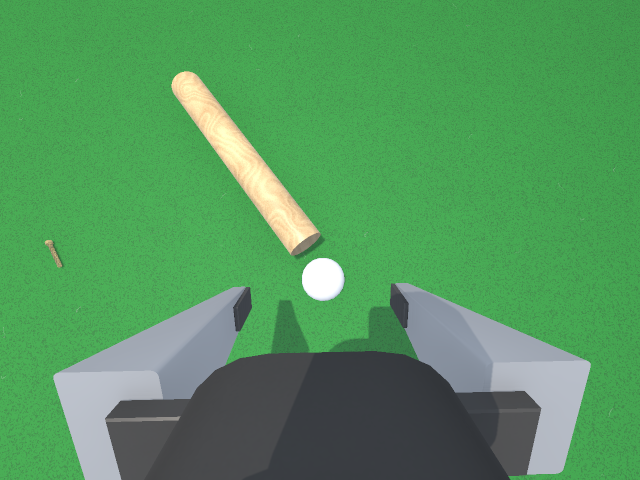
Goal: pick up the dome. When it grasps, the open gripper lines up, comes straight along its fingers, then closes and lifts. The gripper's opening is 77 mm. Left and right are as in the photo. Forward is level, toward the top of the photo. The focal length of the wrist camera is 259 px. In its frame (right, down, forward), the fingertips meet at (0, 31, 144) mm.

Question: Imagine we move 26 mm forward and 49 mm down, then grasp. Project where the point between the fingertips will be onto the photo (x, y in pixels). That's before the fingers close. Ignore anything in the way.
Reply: (320, 265)

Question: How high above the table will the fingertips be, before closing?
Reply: 16 mm

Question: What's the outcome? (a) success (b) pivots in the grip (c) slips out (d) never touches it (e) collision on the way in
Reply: c
